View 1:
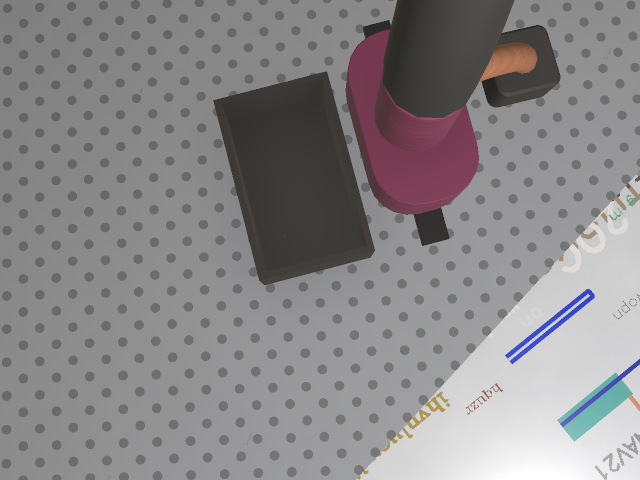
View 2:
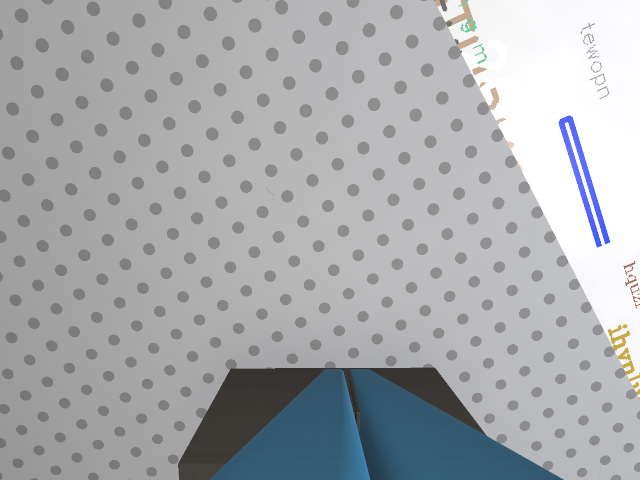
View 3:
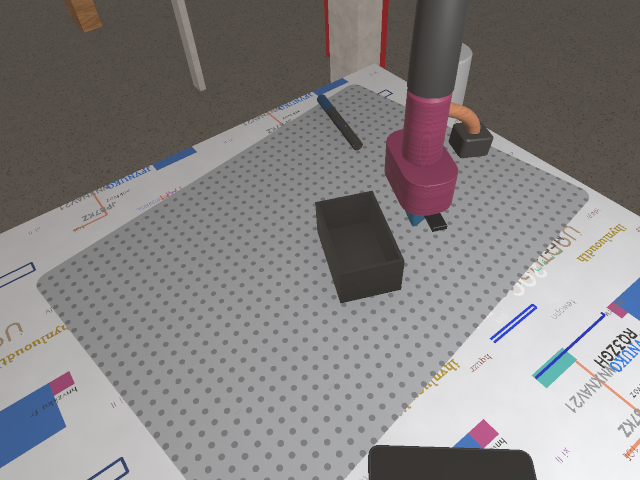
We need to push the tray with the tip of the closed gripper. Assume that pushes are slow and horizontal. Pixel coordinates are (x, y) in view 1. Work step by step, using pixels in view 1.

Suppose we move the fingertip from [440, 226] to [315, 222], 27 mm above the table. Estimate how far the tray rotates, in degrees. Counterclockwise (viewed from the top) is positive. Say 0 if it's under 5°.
Center of mass: [294, 183]
Looking along the push, its line passes 26 mm left of the center of mass.
Pushing on the left turns it clockwise.
Answer: -17
